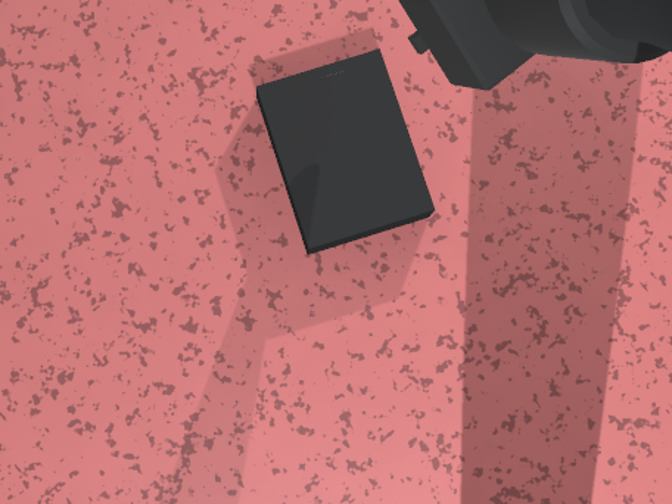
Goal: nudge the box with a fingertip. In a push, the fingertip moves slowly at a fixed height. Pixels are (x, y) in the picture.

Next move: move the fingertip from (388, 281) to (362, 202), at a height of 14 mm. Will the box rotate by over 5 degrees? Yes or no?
No
